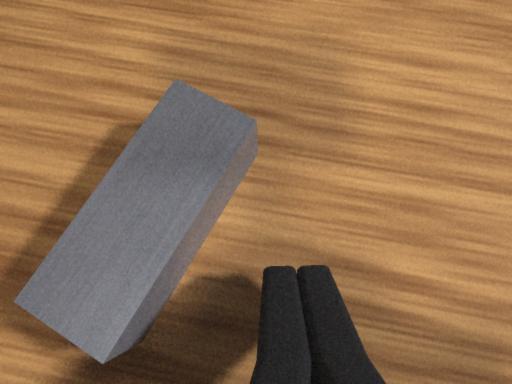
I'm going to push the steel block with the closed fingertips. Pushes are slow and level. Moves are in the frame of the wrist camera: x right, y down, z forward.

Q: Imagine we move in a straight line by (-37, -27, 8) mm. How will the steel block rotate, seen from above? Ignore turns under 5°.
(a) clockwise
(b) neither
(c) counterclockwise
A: c

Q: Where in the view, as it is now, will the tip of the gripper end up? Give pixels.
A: (177, 201)

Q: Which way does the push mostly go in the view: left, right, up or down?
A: left

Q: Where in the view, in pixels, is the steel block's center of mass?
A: (158, 213)

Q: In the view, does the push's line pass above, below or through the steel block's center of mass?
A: Above it
